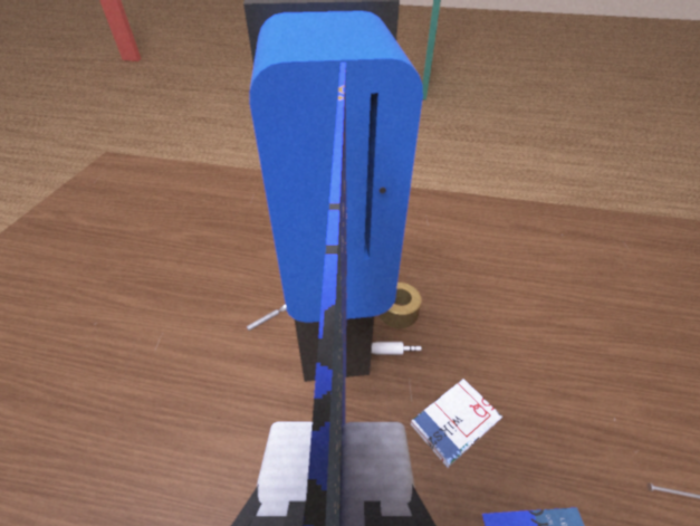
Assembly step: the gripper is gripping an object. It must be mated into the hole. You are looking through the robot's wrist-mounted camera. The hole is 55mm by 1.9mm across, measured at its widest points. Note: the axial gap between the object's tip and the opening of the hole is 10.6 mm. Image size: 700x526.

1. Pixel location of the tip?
(344, 182)
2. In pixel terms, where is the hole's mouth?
(369, 190)
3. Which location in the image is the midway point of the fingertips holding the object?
(338, 456)
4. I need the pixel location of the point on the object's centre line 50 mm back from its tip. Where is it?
(340, 340)
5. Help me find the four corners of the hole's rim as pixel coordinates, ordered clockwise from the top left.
(370, 95), (378, 94), (369, 258), (363, 258)
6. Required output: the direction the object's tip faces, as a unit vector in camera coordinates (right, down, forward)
[0.00, -0.64, 0.77]
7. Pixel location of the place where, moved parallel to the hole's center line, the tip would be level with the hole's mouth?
(340, 160)
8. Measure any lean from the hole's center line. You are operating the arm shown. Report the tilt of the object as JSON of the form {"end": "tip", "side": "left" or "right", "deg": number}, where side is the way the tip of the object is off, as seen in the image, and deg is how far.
{"end": "tip", "side": "right", "deg": 6}
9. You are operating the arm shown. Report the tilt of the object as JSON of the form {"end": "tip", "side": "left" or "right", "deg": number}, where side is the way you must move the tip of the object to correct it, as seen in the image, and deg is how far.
{"end": "tip", "side": "left", "deg": 6}
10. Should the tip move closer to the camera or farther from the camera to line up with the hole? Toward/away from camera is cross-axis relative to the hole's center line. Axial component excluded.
farther
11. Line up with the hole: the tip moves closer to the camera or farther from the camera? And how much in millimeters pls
farther, 12 mm
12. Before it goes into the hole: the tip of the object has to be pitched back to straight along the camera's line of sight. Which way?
Toward the lens
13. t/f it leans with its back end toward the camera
true
